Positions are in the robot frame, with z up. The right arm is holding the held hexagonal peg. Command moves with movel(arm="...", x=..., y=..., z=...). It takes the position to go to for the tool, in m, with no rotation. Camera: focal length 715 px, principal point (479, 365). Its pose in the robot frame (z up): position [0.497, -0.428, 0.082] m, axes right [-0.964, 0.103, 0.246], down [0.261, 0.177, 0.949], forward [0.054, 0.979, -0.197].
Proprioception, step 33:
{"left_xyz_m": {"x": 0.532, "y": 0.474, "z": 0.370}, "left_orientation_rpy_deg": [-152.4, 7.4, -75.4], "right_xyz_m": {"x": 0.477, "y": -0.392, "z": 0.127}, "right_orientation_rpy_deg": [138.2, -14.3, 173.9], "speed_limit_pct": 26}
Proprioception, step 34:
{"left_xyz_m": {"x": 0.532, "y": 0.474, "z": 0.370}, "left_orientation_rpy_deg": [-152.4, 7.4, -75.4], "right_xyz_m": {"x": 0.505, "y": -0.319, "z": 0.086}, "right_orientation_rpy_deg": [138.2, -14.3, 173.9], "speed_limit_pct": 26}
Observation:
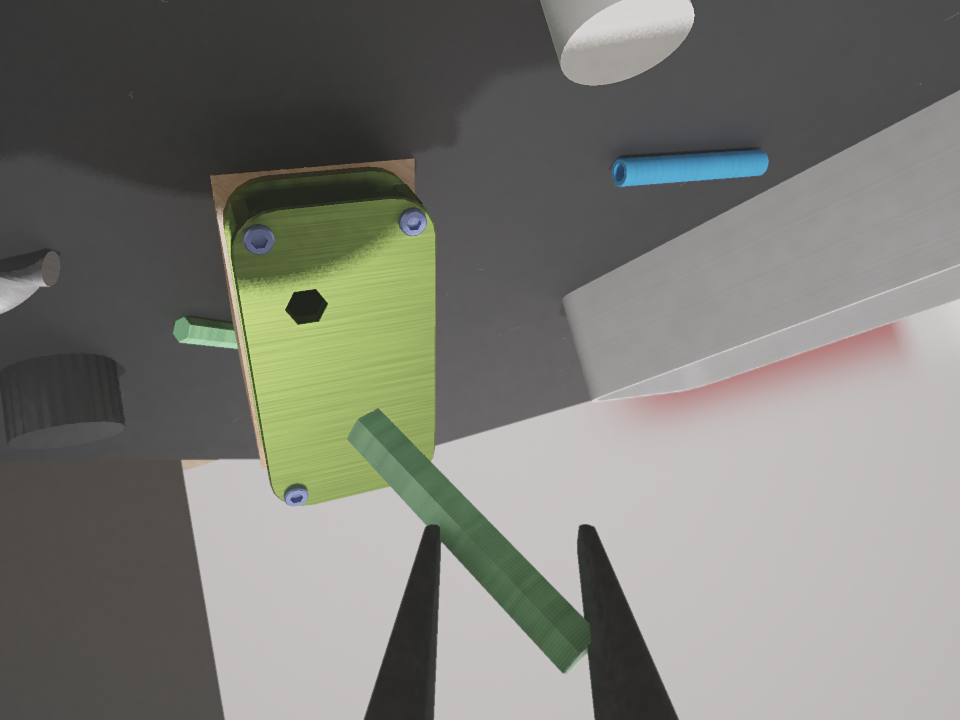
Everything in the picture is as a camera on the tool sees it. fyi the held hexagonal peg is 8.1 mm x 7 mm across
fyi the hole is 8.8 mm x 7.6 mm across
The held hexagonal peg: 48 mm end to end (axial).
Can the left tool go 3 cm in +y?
movel(arm="left", x=0.532, y=0.504, z=0.370)
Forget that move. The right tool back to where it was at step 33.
movel(arm="right", x=0.477, y=-0.392, z=0.127)
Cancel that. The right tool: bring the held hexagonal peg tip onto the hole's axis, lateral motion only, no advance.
movel(arm="right", x=0.507, y=-0.319, z=0.086)
